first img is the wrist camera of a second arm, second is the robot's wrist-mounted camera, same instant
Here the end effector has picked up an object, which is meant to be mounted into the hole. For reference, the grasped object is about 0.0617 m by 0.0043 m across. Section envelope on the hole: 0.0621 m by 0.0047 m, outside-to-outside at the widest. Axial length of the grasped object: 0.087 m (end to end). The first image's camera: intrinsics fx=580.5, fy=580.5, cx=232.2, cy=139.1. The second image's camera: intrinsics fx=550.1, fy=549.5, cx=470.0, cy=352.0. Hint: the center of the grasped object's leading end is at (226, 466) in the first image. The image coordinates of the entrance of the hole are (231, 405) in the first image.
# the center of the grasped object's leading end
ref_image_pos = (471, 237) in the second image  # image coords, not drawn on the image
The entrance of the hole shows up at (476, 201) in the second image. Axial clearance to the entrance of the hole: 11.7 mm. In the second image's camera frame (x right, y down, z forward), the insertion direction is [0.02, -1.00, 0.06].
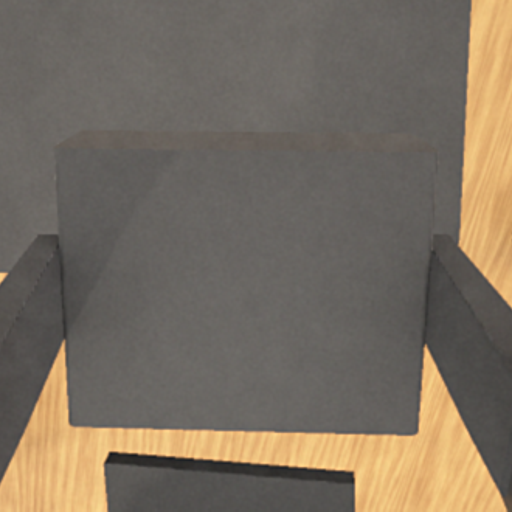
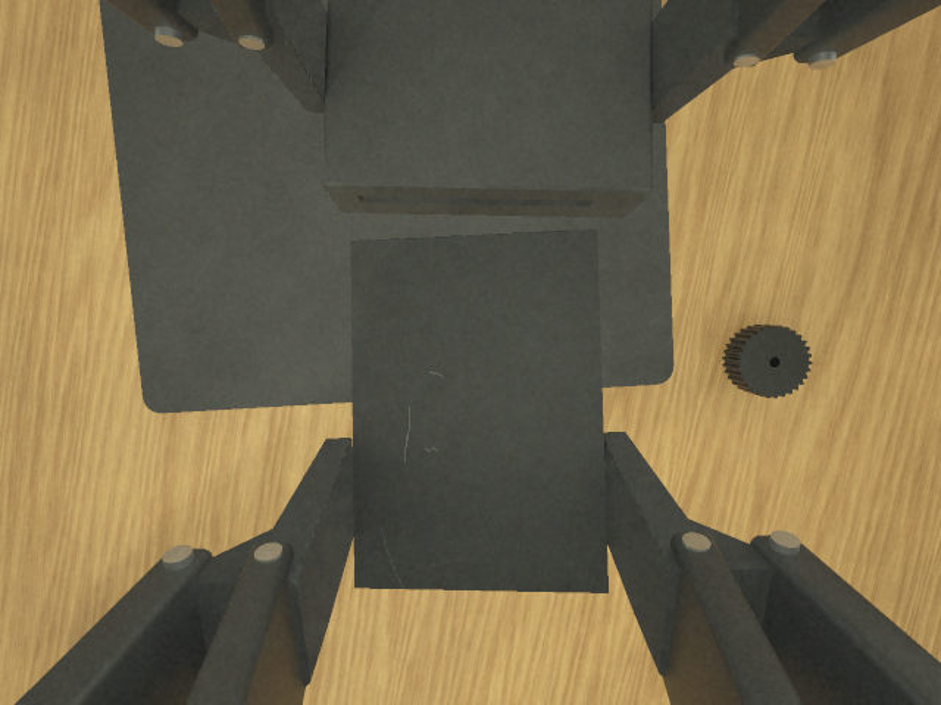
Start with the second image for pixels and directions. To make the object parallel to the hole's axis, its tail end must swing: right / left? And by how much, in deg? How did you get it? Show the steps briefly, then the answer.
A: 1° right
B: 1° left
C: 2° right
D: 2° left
Leading end at (471, 237)
50 mm back along its center line: (476, 435)
If it were straight, that would be at (468, 436)
The difference has a component of 7.4 px right
At about 4.04 px/mm, that's 7.4 / 4.04 = 1.8 mm
Its tail end leans asin(1.8 / 50) = 2° that way, so its leading end points left
Final answer: D
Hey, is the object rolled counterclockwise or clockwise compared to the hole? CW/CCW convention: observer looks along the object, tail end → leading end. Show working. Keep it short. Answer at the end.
Across its leading end, its midline runs from (353, 242) to (596, 231)
Matched to the hole, that would run from (349, 239) to (593, 234)
So it's rolled about 7° counterclockwise
Final answer: Counterclockwise
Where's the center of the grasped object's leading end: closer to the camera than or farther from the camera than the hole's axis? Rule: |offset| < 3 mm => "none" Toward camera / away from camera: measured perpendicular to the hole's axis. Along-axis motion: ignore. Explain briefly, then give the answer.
The second image: leading end at (471, 237), hole at (476, 201)
The first image: leading end at (226, 466), hole at (231, 405)
Let g be the gap along the axis, d the offset away from the second image's camera, and s the offset to the right in the second image
s ≈ -0.9 mm
In the second image it looks 8.7 mm out along the axis: 0.95 g + 0.33 d = 8.7
In the first image it looks 13.7 mm out along the axis: 0.82 g - 0.58 d + 0.02 s = 13.7
Solving: g = 11.7 mm, d = -7.2 mm
Final answer: Closer
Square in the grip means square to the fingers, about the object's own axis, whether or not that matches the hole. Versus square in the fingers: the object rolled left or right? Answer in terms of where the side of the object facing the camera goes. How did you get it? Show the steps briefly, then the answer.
Across its leading end, its midline runs from (353, 242) to (596, 231)
Square in the fingers, that would run from (349, 239) to (593, 234)
So it's rolled about 7° left
Final answer: Left
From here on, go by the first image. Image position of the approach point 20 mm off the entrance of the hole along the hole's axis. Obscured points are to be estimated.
(231, 474)
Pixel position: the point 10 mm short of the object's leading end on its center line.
(227, 501)
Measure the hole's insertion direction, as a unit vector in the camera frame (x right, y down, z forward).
[0.00, -0.98, -0.19]
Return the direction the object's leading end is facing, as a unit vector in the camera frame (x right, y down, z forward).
[-0.03, -0.98, -0.20]
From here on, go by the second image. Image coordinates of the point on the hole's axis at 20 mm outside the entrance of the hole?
(474, 275)
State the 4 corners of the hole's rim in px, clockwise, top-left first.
(358, 196), (593, 200), (589, 206), (361, 202)
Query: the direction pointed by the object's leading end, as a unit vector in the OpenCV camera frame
[-0.02, -1.00, 0.05]
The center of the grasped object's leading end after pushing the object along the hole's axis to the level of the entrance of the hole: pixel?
(472, 191)
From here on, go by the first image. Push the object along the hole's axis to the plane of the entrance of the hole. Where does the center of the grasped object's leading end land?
(226, 424)
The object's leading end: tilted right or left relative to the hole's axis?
Left
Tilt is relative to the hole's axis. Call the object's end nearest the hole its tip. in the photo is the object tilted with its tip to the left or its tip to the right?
left
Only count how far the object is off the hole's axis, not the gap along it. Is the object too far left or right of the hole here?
left
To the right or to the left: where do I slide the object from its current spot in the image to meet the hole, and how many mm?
To the right, 1.3 mm
